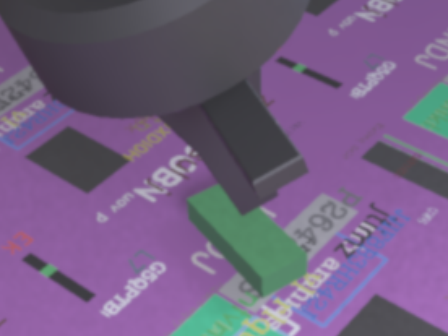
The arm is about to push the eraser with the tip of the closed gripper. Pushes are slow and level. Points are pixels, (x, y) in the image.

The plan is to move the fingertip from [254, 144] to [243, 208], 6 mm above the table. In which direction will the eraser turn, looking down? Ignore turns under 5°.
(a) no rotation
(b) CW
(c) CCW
c
